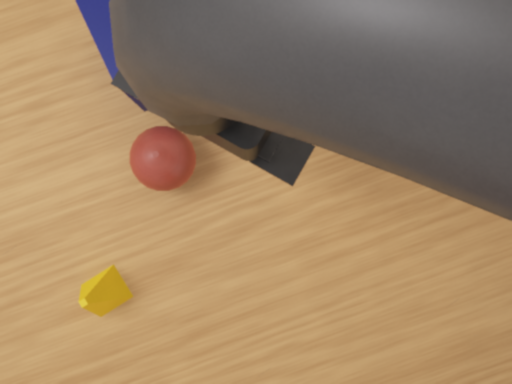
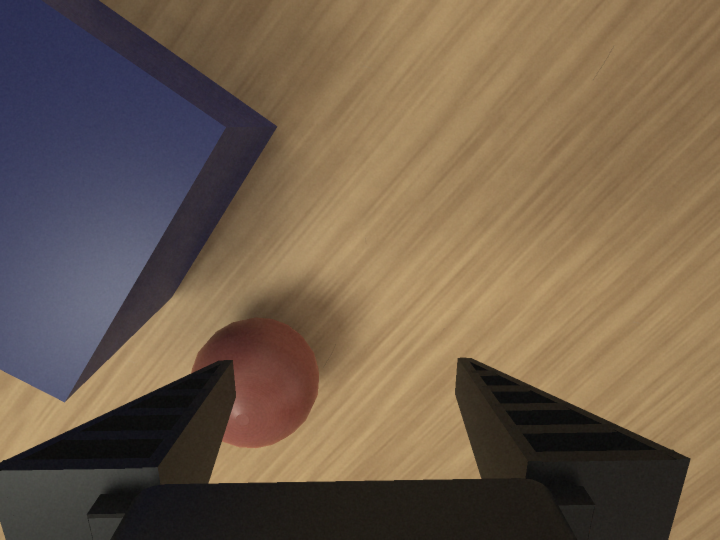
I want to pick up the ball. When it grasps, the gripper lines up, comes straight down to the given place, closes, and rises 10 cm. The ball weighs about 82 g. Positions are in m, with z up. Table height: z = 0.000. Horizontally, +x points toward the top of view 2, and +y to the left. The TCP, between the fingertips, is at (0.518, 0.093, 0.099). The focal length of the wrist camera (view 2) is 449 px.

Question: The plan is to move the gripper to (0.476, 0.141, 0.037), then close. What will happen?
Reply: It's held firmly, and lifts cleanly.
